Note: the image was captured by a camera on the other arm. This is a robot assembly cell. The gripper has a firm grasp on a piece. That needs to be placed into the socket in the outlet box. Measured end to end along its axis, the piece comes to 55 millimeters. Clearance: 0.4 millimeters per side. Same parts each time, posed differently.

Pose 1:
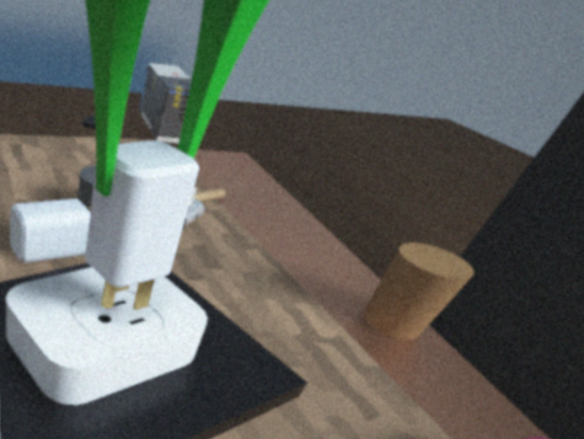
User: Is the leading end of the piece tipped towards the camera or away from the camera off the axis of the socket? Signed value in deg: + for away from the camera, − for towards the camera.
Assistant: 0

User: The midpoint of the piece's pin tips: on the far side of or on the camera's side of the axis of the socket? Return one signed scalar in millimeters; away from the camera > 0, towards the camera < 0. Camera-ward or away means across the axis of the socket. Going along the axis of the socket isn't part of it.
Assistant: 0.0

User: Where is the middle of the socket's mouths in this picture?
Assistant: [117, 315]

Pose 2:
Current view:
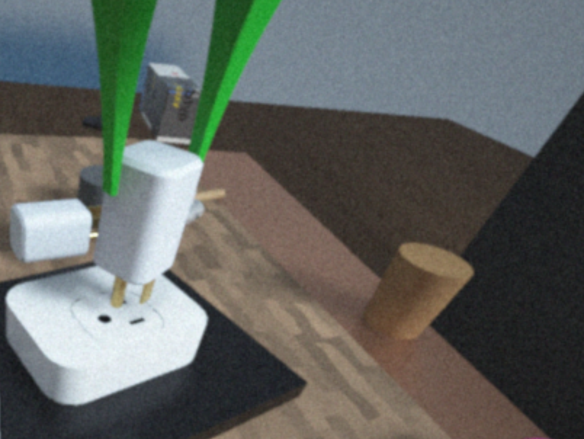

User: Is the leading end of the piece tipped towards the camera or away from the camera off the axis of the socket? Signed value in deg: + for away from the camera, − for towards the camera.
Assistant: -2

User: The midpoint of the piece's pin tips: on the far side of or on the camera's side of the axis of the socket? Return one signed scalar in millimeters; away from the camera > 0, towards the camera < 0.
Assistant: 4.5

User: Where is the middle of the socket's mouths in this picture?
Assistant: [117, 315]

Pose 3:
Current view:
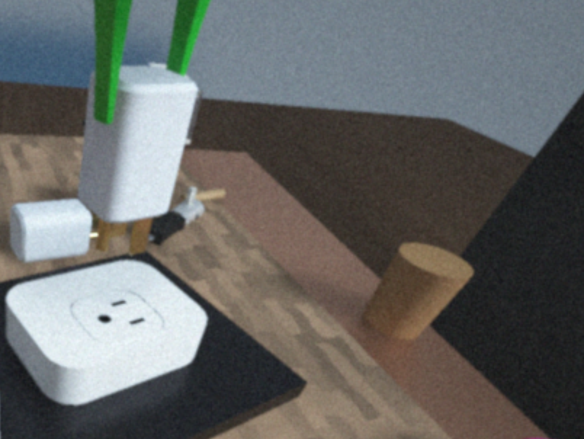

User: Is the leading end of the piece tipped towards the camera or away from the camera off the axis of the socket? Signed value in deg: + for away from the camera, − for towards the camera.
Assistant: 0

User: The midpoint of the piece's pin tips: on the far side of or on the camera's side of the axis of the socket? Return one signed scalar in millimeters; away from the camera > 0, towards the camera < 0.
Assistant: 6.3

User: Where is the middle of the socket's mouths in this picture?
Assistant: [117, 315]

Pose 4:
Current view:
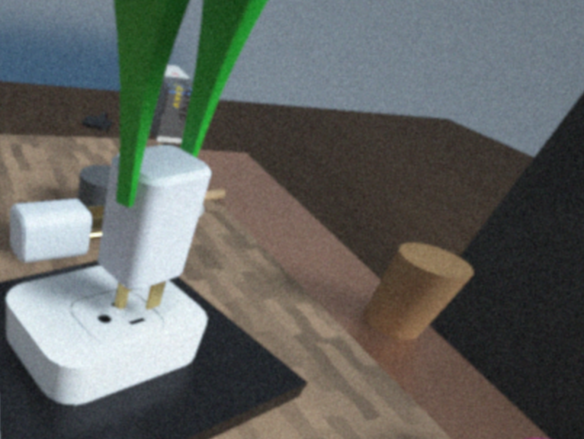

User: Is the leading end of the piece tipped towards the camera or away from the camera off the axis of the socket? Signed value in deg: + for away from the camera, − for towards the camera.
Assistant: 2

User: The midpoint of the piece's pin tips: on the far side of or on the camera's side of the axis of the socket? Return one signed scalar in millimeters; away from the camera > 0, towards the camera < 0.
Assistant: 4.2

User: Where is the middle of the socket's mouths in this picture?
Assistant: [117, 315]

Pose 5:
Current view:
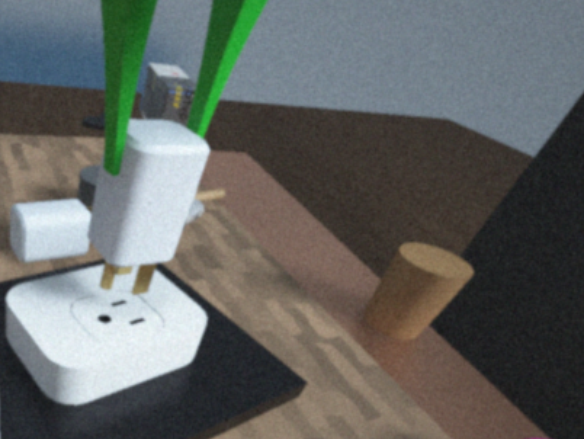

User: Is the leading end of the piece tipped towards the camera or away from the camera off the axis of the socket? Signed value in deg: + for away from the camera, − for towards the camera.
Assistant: 0

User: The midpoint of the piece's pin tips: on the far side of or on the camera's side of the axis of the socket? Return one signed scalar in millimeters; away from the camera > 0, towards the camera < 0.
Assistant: 1.7

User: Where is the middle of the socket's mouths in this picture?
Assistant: [117, 315]

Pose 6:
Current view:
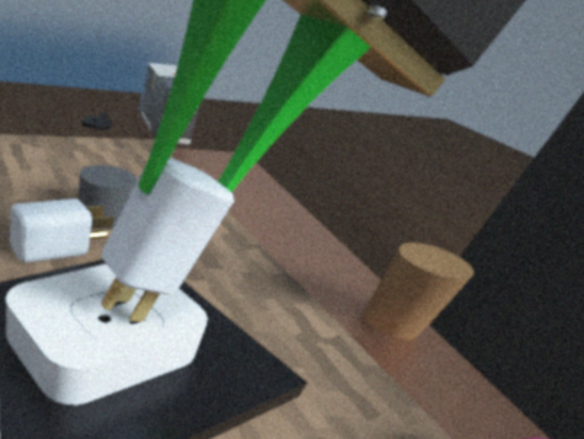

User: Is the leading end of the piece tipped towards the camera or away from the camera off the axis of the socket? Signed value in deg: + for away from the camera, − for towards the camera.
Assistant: -10

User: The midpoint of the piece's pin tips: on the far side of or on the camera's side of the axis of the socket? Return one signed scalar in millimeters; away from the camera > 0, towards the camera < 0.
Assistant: 0.1

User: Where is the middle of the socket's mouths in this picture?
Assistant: [117, 315]
